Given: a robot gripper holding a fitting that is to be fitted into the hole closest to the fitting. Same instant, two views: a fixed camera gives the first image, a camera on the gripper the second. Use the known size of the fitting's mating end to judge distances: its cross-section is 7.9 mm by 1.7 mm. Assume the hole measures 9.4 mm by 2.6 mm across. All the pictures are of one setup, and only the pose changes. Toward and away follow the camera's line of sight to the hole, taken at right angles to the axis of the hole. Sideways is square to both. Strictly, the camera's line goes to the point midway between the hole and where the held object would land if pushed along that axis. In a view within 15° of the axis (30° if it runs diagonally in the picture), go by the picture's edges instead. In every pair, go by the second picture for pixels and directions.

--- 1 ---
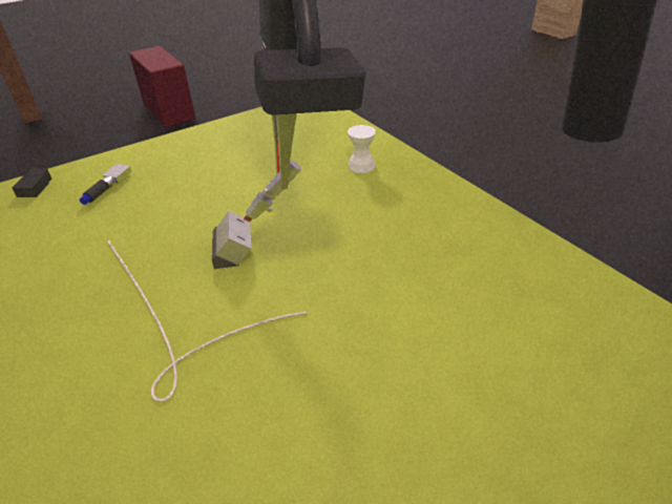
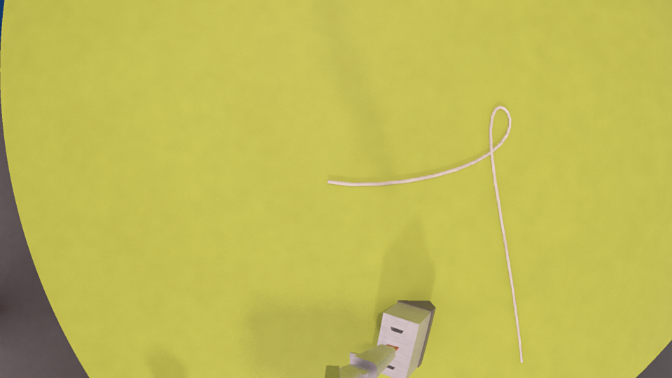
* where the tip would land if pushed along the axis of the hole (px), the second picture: [407, 333]

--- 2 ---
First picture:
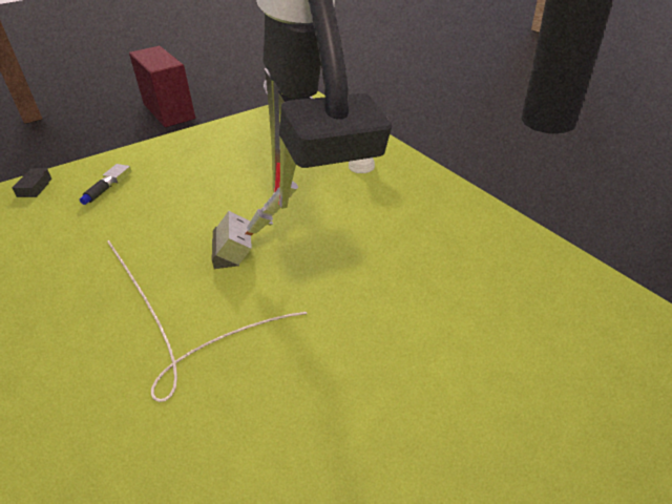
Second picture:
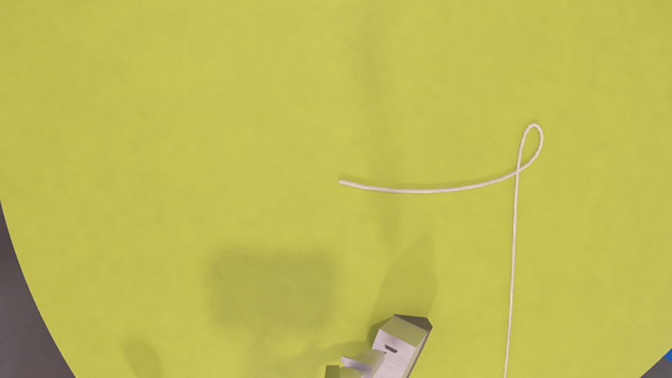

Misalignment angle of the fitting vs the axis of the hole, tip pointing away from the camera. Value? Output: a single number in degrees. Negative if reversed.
8
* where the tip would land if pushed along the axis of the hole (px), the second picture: [385, 347]

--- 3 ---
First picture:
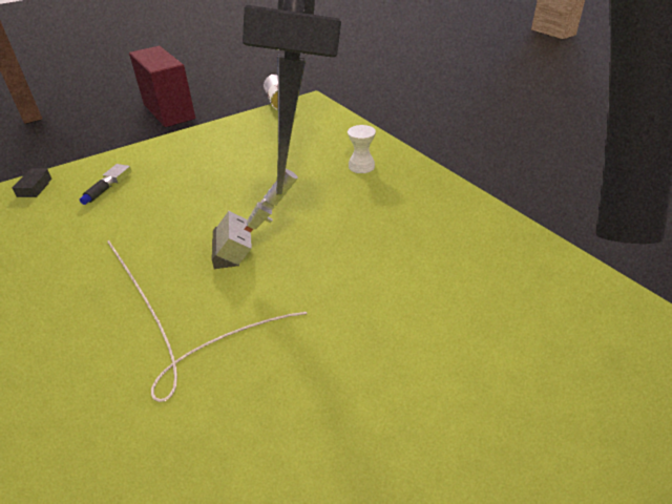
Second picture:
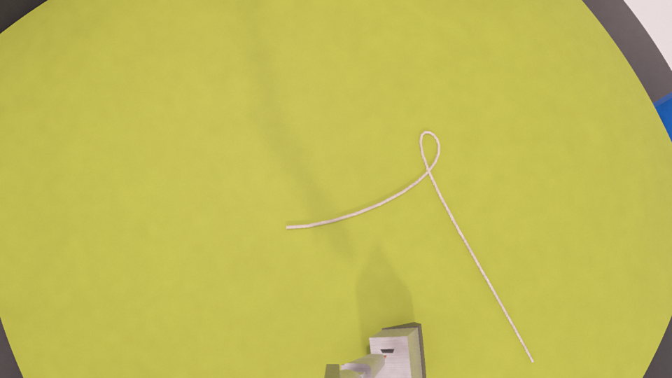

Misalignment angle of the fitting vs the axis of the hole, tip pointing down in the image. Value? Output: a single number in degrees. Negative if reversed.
0
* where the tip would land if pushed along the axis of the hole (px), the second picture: [387, 351]

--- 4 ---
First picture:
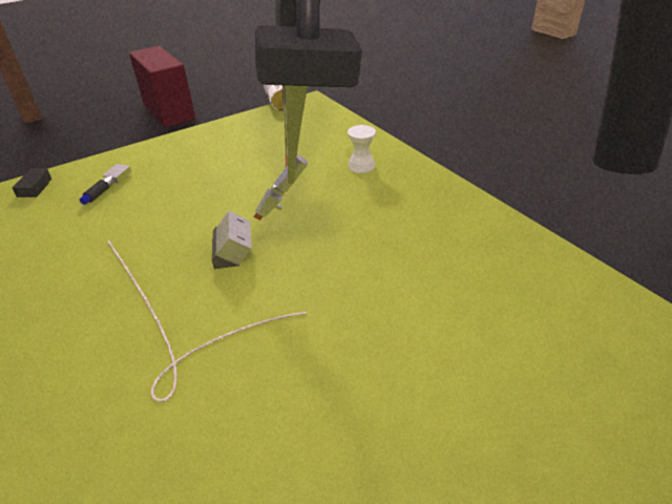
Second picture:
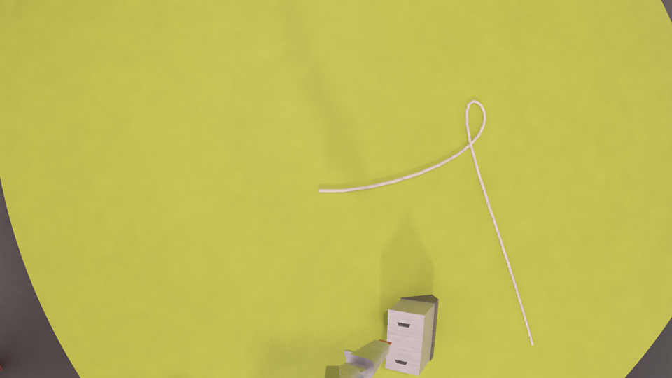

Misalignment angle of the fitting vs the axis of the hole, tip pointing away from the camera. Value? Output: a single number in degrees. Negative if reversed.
0
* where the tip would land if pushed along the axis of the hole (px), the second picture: [403, 325]
